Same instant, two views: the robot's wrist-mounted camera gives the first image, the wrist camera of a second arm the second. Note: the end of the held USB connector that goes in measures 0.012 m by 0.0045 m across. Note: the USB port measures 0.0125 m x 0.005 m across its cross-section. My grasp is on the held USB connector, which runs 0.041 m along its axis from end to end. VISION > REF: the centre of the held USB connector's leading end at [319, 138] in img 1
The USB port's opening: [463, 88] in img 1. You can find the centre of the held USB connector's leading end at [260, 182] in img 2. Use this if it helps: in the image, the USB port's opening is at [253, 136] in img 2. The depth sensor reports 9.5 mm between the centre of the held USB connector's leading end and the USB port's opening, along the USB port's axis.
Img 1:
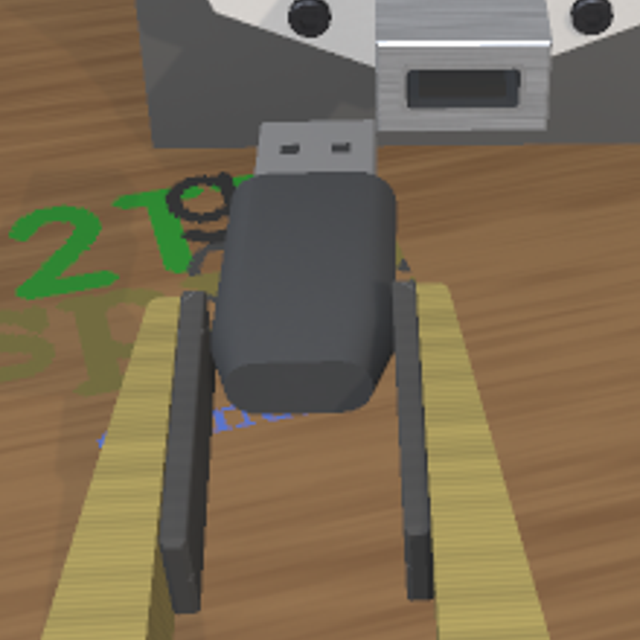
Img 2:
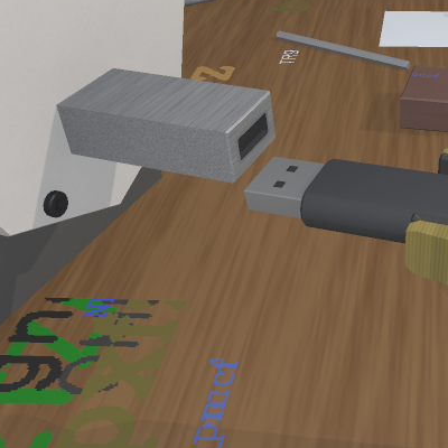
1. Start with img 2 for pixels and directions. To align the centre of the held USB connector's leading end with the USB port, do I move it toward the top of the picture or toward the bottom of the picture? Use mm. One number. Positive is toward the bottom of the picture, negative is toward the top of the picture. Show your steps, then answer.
Tip at [260, 182], USB port at [253, 136]
Gap along the axis ≈ 9.5 mm
Pushed straight in, it lands at [215, 174]
Its miss has a component of 44.0 px toward the bottom of the picture
Scale that way ≈ 5.01 px/mm
Offset = 44.0 / 5.01 = 8.8 mm
So: -8.8

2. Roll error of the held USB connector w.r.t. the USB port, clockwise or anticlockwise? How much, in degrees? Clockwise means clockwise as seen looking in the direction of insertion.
2° anticlockwise

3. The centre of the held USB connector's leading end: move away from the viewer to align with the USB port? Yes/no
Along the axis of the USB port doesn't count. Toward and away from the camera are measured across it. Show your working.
Img 2: tip at [260, 182], USB port at [253, 136]
Img 1: tip at [319, 138], USB port at [463, 88]
Let g be the gap along the axis, d the offset away from img 2's camera, and s the offset downward in img 2
s ≈ 8.8 mm
In img 2 it looks 2.5 mm out along the axis: 0.89 g + 0.45 d - 0.01 s = 2.5
In img 1 it looks -15.6 mm across the axis (right is positive): 0.77 d - 0.64 s = -15.6
Solving: g = 9.5 mm, d = -12.9 mm
So: Yes

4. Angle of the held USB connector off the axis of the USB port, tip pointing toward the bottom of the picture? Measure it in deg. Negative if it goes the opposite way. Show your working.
Tip at [260, 182]
30 mm back along its center line: [411, 206]
If it were straight, that would be at [412, 209]
The difference has a component of 3.6 px toward the top of the picture
At about 5.63 px/mm, that's 3.6 / 5.63 = 0.6 mm
Its tail end leans asin(0.6 / 30) = 1° that way, so its tip points toward the bottom of the picture
So: +1

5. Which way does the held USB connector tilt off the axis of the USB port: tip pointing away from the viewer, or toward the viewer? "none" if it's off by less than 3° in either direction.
none

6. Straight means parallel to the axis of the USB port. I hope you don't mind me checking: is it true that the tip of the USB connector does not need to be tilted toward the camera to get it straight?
No
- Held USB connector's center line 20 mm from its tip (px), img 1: [310, 247]
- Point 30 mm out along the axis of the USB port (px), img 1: [477, 255]
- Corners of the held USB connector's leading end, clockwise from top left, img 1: [260, 121], [375, 118], [377, 154], [264, 158]
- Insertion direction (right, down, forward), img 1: [-0.04, -0.65, 0.76]
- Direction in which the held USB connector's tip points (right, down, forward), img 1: [-0.01, -0.62, 0.79]
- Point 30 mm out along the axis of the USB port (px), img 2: [390, 158]
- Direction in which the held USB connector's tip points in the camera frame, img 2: [-0.95, -0.15, 0.28]
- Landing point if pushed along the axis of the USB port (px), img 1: [321, 89]

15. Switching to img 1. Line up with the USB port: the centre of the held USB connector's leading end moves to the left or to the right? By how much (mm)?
15.7 mm right

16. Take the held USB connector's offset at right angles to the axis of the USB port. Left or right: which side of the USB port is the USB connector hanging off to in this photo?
left
